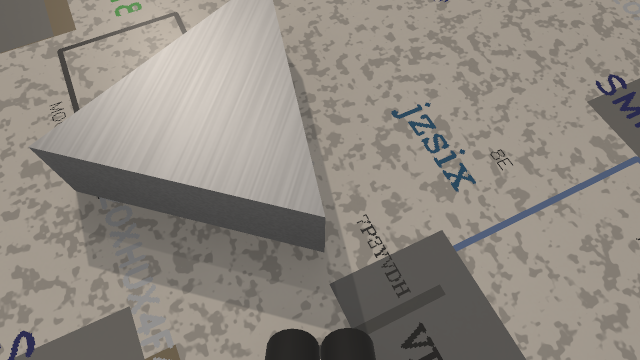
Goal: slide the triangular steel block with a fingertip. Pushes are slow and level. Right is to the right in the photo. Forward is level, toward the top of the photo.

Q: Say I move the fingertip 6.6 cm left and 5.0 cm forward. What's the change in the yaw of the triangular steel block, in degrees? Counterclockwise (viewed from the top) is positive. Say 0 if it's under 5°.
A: -17

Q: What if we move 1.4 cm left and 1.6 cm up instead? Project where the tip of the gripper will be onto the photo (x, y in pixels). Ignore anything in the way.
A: (238, 336)

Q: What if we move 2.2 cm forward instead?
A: (320, 246)
